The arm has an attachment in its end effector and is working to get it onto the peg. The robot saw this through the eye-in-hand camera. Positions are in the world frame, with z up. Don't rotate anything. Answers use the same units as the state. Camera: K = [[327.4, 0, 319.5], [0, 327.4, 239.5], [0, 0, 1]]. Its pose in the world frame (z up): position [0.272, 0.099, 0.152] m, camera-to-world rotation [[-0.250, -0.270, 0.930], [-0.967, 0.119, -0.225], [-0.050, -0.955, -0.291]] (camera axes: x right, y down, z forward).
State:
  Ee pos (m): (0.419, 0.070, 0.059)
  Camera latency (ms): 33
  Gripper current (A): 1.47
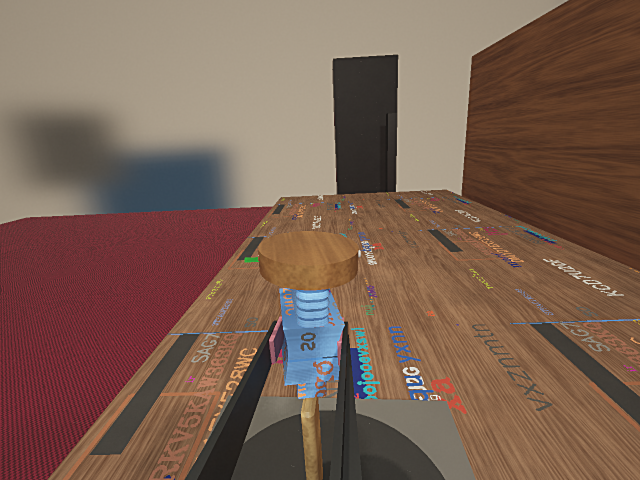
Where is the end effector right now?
(0.419, 0.070, 0.059)

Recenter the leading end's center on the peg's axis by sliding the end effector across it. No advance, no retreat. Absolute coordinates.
(0.417, 0.071, 0.059)

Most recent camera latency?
33 ms

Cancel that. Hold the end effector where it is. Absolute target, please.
(0.419, 0.070, 0.059)
